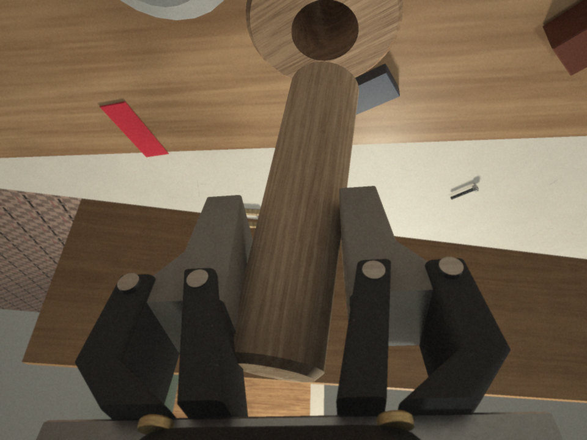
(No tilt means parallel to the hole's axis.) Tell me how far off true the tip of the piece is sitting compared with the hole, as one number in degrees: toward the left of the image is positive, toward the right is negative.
-7.1°
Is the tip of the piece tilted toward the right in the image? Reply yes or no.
yes
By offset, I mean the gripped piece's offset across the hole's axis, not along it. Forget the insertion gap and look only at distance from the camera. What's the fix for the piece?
Move it toward the camera.
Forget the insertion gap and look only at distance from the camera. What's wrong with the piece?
Too far from the camera.
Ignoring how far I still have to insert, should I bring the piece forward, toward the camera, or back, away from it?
I should bring it forward.
